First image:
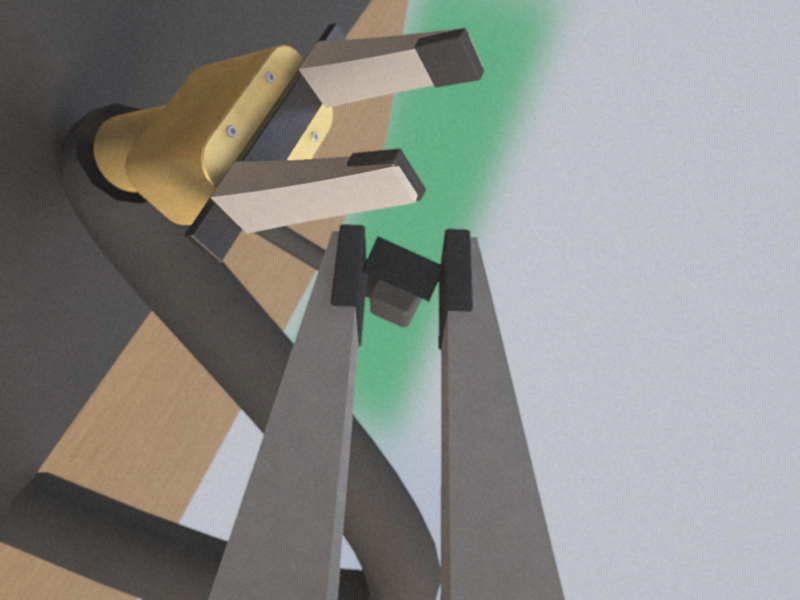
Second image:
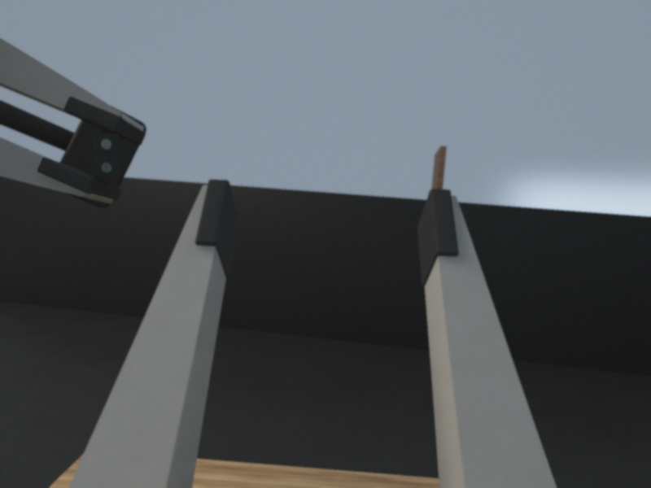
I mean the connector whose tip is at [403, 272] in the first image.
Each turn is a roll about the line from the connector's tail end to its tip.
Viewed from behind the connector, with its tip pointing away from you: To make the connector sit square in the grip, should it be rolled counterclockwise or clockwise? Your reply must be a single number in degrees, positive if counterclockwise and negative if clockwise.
22
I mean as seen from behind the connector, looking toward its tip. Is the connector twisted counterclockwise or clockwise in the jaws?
clockwise
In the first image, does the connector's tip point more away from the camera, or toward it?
away
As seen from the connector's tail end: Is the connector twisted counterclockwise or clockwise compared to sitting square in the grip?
clockwise
